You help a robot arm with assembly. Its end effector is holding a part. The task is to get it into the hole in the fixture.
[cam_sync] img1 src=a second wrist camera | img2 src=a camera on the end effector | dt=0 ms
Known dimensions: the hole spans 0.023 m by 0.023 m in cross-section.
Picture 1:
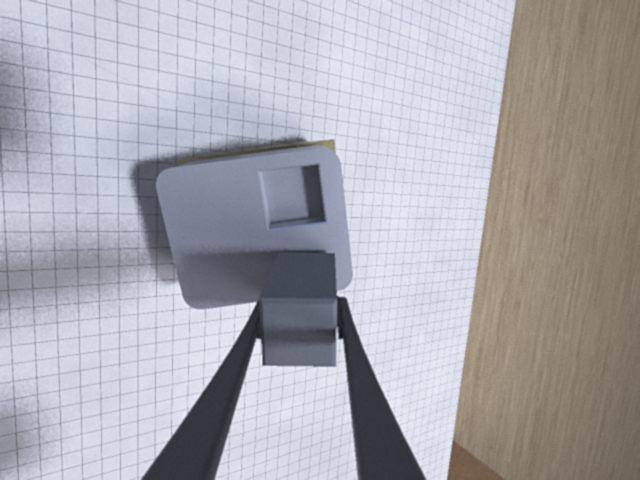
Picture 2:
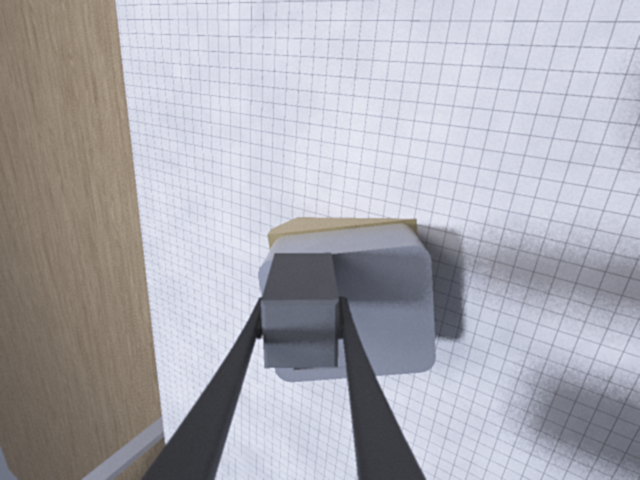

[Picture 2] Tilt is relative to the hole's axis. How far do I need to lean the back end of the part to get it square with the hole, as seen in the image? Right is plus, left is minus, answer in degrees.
-4°

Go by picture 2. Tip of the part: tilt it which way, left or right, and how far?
4° to the right

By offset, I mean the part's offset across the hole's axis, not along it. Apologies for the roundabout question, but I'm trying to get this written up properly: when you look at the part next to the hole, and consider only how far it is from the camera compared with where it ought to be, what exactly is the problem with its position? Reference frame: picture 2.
It's too close to the camera

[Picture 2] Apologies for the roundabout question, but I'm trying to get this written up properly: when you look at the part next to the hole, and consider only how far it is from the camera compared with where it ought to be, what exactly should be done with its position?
Move it farther from the camera

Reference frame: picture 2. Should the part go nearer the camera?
No

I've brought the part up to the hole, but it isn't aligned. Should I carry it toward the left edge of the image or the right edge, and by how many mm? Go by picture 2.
The right edge, 10.2 mm

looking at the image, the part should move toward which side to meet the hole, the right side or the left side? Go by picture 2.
the right side

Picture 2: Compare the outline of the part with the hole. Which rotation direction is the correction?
Counterclockwise

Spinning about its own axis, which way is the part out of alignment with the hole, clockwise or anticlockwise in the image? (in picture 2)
It's out clockwise.
